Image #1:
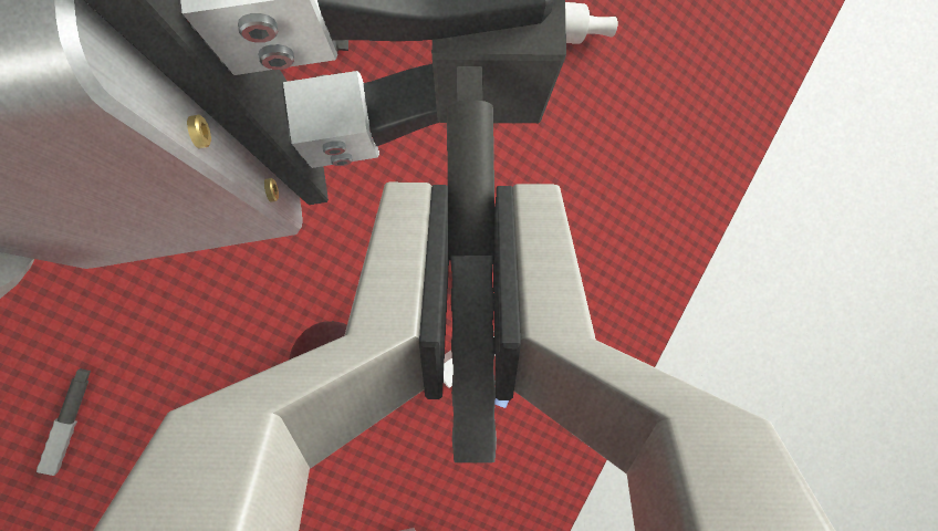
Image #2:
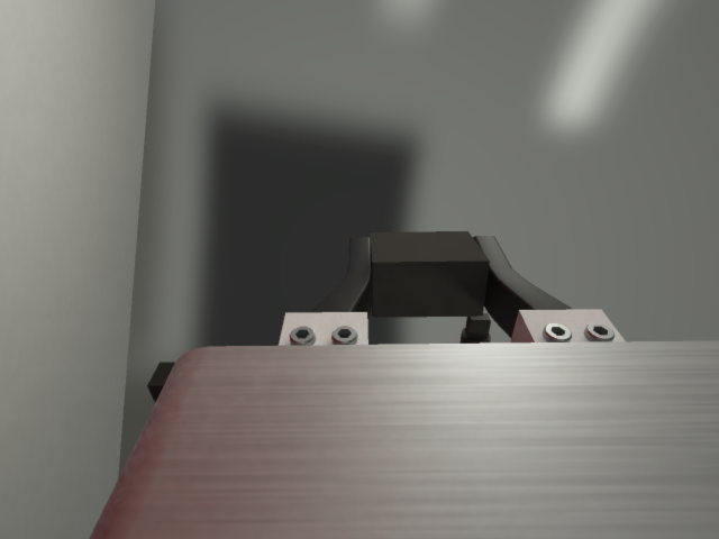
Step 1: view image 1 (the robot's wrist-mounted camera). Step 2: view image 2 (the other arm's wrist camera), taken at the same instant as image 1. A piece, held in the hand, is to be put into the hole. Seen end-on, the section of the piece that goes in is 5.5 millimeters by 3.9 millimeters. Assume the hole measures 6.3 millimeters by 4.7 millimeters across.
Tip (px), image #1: (469, 73)
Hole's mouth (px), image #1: (470, 77)
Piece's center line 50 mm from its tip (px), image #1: (473, 393)
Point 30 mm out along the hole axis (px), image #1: (470, 247)
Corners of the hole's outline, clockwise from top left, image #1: (457, 68), (484, 68), (483, 85), (457, 84)
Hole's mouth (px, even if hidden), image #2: (451, 305)
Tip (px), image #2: (479, 316)
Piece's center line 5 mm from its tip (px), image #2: (476, 331)
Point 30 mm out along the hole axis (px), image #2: (443, 392)
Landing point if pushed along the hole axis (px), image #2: (480, 306)
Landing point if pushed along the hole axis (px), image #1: (469, 54)

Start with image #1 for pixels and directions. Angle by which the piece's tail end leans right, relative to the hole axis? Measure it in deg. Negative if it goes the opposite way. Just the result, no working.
+1

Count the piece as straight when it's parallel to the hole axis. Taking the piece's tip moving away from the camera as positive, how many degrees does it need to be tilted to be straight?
2°

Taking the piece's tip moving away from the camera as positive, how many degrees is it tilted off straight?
-2°

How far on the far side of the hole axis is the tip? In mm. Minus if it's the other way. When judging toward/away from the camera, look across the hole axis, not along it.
-7.9

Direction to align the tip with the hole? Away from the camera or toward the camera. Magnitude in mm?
Away, 7.9 mm

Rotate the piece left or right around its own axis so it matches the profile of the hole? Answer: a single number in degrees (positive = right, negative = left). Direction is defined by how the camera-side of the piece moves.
+1

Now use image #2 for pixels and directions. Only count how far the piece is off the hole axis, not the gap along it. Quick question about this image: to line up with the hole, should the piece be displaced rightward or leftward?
It should be displaced leftward.

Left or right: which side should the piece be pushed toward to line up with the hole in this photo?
left
